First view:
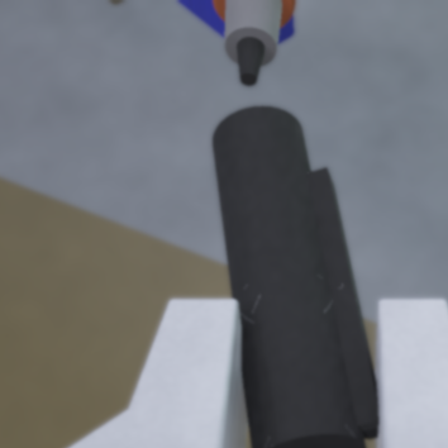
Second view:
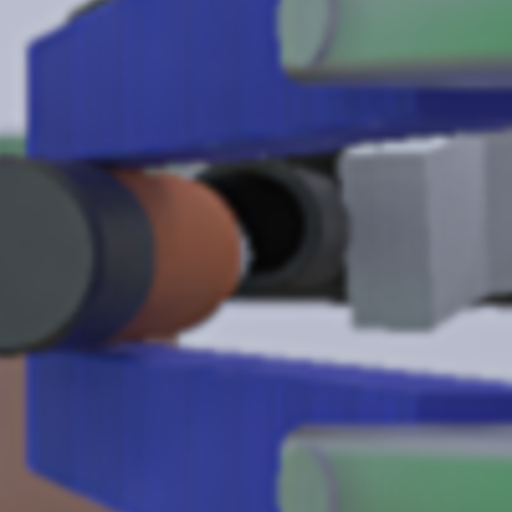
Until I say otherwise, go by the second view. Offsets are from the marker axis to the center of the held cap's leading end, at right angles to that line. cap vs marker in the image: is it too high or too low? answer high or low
high
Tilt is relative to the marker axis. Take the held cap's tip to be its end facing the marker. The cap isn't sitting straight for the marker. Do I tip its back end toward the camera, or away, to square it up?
Toward
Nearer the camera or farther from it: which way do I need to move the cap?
Nearer the camera.
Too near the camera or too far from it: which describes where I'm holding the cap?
Too far from it.
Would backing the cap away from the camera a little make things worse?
Yes
